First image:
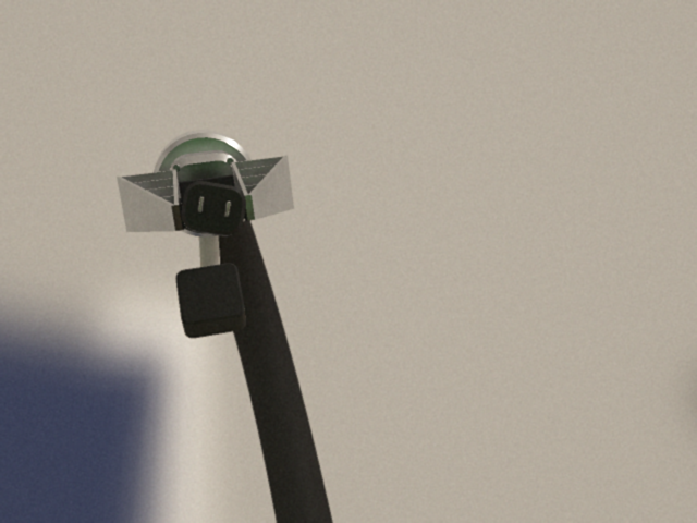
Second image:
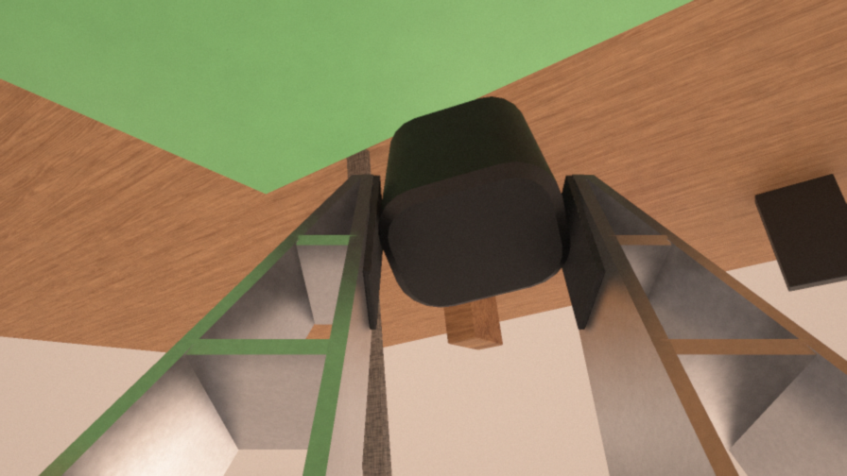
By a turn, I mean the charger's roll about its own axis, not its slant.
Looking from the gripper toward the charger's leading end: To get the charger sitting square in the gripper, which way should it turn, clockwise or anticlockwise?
clockwise
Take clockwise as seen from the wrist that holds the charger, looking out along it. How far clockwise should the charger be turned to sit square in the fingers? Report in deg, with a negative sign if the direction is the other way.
+18
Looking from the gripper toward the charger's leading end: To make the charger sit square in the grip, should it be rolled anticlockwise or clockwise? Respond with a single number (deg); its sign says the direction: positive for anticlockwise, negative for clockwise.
-18
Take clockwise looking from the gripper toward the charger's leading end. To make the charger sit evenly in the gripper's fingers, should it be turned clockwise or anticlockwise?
clockwise
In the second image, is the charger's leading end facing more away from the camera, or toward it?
away
